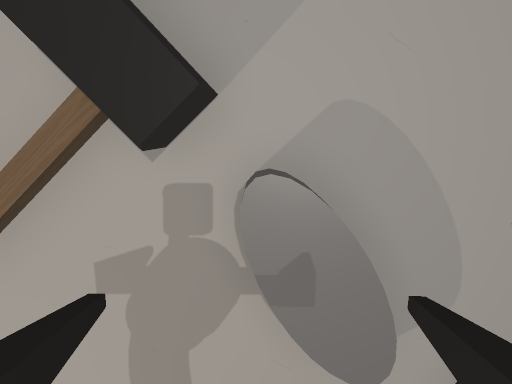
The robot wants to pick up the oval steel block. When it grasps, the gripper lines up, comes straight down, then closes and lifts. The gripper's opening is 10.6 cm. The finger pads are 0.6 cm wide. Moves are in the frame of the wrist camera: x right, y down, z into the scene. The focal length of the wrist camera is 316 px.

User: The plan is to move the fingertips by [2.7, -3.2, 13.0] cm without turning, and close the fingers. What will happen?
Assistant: It slips out of the fingers as they lift.

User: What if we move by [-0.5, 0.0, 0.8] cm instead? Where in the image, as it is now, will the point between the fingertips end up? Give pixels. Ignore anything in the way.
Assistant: [242, 293]

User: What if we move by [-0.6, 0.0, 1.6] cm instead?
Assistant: [241, 287]

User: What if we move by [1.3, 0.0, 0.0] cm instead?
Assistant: [294, 300]

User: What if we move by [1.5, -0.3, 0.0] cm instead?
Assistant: [299, 291]
